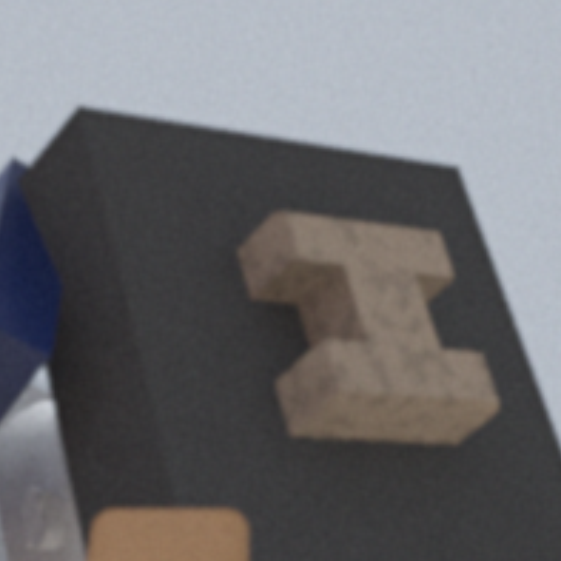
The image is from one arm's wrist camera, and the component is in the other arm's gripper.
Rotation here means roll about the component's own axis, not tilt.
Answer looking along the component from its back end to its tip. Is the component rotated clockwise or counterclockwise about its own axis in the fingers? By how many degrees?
27° clockwise
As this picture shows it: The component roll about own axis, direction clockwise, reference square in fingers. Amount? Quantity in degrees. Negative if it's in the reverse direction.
-27
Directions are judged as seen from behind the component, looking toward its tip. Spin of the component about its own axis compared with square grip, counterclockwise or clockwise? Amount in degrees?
27° clockwise
